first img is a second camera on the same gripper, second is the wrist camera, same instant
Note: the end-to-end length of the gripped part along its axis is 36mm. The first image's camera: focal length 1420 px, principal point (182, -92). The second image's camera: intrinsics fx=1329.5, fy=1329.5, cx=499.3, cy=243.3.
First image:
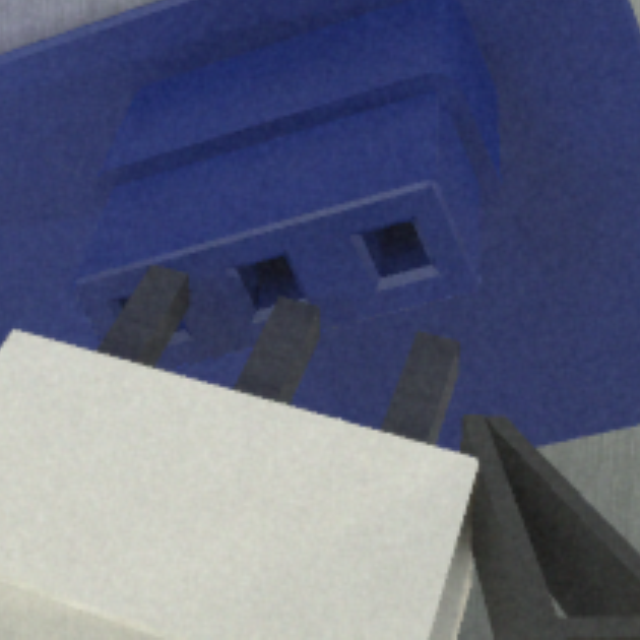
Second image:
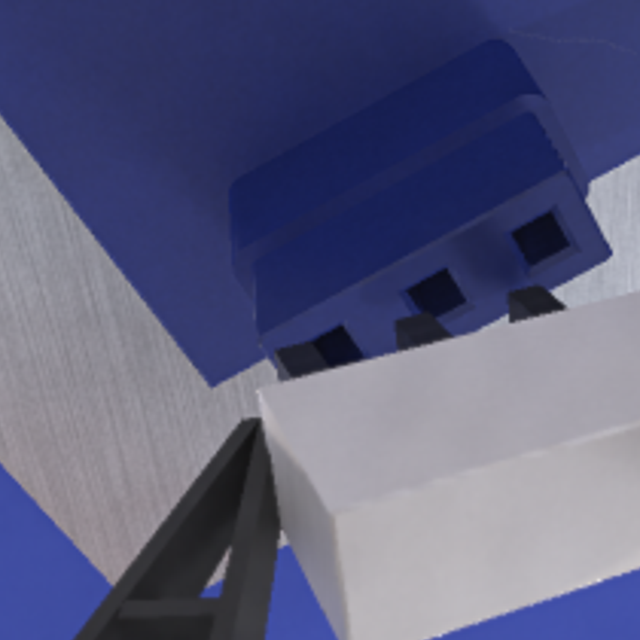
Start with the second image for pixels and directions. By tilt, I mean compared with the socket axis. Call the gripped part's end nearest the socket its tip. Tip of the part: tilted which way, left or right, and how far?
12.8° to the left
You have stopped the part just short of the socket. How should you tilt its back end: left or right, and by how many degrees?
Left, 12.8°
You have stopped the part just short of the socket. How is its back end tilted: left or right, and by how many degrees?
Right, 12.8°
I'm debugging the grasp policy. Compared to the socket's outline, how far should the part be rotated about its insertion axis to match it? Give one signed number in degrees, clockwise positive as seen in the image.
-23.8°
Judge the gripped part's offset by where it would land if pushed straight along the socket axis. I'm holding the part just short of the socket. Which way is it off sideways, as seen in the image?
Left.
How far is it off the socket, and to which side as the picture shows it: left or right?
3.3 mm to the left
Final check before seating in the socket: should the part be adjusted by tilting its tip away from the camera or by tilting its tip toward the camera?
It should be adjusted by tilting its tip 3.5° toward the camera.
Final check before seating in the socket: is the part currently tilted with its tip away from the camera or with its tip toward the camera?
It is tilted with its tip 3.5° away from the camera.
